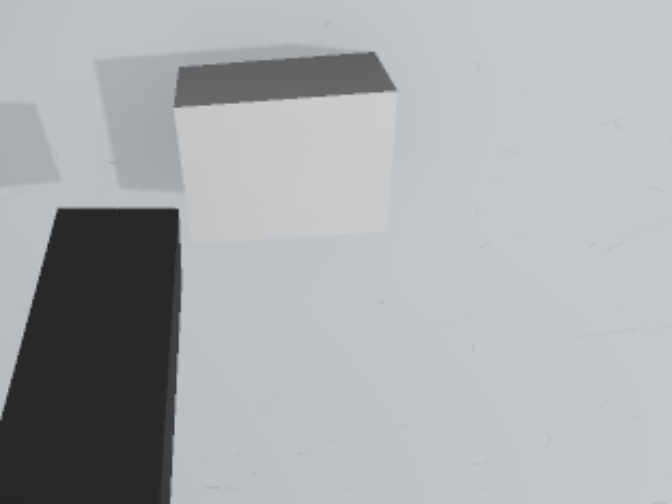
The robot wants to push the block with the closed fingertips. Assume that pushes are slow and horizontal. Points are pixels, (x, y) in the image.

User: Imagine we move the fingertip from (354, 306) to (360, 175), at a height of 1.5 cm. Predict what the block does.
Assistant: It slides, and turns counterclockwise by about 30° (seen from above).
